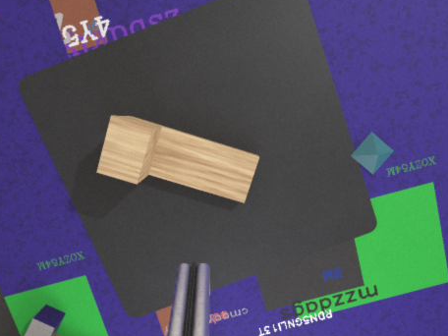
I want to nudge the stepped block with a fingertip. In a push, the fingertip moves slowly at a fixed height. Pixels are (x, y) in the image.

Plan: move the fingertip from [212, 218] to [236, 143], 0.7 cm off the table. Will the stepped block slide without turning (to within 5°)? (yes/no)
no
